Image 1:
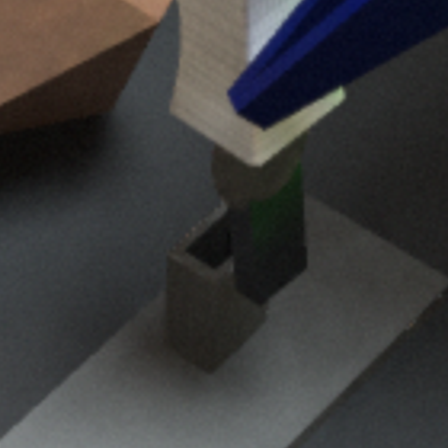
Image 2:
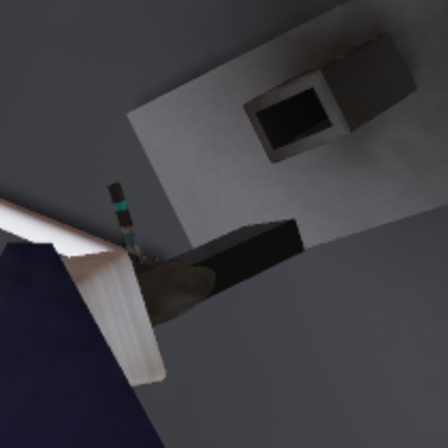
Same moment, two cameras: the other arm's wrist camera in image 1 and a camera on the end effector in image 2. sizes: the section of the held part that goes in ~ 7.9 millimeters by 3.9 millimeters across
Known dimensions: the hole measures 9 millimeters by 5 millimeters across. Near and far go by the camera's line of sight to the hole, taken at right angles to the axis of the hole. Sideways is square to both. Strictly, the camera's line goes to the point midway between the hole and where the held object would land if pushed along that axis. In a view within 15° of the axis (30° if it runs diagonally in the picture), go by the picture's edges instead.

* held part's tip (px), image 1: (271, 280)
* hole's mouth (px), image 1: (222, 239)
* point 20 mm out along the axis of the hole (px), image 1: (232, 113)
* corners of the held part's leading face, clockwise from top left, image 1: (235, 291), (283, 252), (307, 268), (259, 308)
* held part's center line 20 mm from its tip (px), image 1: (261, 152)
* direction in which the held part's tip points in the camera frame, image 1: [0.13, 0.50, 0.86]
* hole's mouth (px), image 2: (293, 119)
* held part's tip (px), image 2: (275, 237)
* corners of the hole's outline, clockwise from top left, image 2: (254, 112), (313, 86), (333, 126), (273, 150)
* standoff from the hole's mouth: 0.0055 m
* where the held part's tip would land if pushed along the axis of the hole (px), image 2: (300, 220)
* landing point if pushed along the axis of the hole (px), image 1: (268, 312)
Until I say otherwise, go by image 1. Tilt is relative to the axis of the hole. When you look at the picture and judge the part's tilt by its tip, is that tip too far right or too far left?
The tip is too far right.
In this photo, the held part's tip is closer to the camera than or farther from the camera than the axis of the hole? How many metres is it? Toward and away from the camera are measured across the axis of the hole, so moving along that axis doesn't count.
0.0110 m closer
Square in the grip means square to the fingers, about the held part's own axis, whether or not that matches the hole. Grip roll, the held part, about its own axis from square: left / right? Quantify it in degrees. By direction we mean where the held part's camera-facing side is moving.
28° right
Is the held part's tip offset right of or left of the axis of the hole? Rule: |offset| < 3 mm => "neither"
right
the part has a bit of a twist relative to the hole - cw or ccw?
cw
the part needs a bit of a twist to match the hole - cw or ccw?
ccw
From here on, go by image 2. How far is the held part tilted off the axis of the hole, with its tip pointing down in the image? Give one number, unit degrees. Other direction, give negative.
+7
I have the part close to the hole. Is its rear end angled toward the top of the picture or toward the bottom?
Top
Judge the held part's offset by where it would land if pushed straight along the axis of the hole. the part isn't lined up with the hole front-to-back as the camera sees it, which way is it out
back, away from the camera
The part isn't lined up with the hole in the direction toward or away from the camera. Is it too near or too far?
Too far
